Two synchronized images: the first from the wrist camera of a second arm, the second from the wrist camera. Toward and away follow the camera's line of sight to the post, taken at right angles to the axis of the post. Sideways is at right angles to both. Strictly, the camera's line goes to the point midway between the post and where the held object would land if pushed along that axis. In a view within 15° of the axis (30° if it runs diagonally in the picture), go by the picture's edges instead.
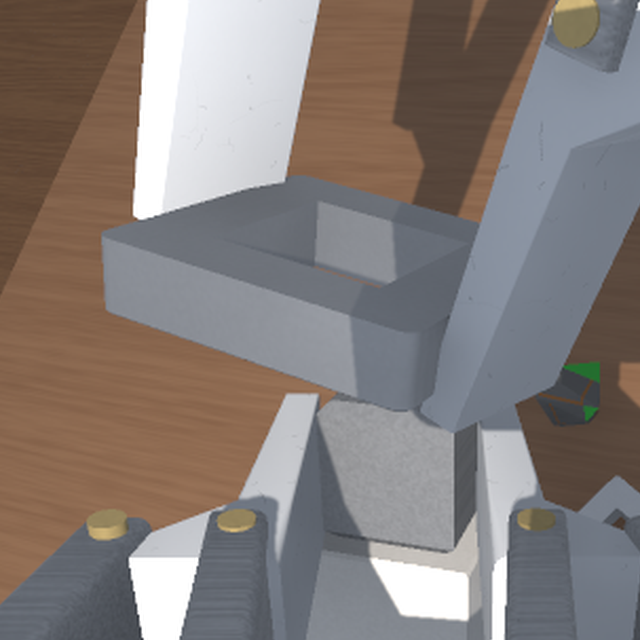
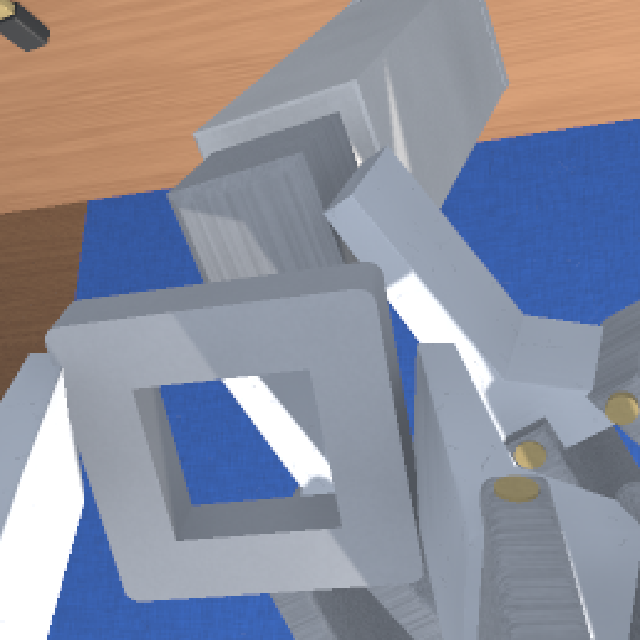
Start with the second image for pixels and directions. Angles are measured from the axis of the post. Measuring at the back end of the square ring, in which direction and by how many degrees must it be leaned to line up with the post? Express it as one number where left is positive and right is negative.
+4.8°

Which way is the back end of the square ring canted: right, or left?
It's canted right.

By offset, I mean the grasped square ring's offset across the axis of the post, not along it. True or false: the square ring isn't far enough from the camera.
False

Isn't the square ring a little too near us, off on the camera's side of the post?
No

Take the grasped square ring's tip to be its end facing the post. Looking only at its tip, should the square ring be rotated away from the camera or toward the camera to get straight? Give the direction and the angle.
Toward the camera, 5.7°

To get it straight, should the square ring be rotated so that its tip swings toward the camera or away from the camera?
Toward the camera

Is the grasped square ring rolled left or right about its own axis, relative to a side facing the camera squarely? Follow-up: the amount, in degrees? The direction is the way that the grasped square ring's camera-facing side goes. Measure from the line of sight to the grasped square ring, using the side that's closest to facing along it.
Left, 31.8°

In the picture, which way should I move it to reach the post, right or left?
left

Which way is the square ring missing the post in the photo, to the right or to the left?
It's missing it to the right.

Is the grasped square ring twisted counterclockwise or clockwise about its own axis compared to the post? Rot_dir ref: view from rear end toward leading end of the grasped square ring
Clockwise

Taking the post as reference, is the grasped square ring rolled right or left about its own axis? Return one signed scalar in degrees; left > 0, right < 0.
-9.8

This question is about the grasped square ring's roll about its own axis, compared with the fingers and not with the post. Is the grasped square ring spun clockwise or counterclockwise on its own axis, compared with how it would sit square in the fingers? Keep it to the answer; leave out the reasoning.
Counterclockwise

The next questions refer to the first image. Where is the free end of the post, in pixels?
[407, 384]

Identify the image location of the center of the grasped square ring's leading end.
[341, 310]

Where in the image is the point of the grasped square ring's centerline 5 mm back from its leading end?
[343, 274]

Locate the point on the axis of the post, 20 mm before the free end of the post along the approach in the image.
[404, 257]

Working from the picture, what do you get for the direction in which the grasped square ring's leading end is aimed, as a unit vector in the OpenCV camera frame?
[-0.13, 0.83, 0.54]

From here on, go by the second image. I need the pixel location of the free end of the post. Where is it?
[256, 249]

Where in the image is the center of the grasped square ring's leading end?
[252, 426]

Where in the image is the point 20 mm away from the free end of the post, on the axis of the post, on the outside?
[209, 305]

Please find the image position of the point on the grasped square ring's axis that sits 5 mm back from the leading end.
[245, 443]

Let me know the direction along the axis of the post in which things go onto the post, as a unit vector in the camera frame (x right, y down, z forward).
[0.28, -0.51, 0.81]

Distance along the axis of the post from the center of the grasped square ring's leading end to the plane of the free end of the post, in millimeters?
17.7 mm

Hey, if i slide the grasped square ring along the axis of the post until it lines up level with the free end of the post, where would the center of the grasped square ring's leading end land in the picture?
[289, 369]

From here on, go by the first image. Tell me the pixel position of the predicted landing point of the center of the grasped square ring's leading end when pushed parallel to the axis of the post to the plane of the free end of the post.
[347, 431]
